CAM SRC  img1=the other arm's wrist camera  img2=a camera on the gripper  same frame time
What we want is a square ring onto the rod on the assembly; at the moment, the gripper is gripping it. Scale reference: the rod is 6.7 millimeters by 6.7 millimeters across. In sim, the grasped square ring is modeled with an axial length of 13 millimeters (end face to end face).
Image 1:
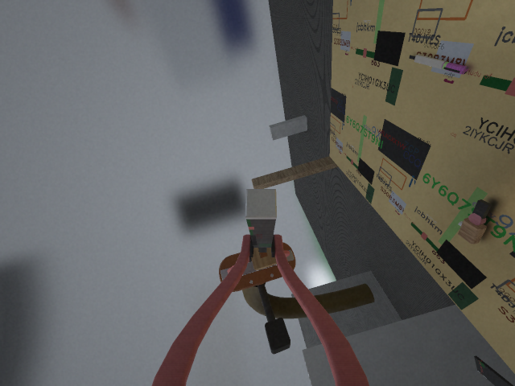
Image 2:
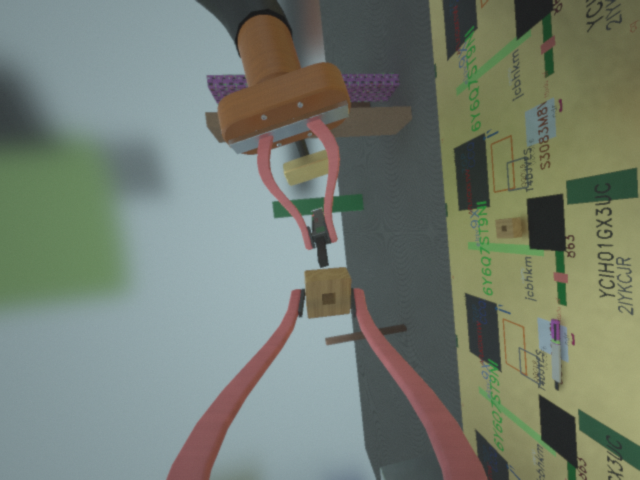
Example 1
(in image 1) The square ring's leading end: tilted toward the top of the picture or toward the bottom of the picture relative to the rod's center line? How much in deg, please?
0°
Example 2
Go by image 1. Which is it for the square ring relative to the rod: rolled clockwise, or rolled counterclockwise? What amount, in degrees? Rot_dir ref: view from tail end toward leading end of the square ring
16° clockwise
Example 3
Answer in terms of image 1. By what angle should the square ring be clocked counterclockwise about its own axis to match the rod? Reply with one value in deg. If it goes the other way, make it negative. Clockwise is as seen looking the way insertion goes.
16
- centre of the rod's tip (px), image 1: (262, 248)
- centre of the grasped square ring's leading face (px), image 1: (263, 253)
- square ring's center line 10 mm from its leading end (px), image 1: (263, 254)
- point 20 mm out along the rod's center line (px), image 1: (262, 252)
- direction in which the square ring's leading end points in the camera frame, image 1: [-0.09, -0.42, -0.90]
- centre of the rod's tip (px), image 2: (323, 263)
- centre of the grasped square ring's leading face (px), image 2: (325, 286)
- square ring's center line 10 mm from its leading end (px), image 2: (328, 295)
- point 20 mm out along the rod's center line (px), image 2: (324, 278)
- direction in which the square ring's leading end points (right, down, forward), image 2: [-0.16, -0.40, 0.90]
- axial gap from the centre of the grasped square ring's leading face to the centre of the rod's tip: 0.028 m
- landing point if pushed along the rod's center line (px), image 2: (323, 263)
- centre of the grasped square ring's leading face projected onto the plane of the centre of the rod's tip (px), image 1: (262, 248)
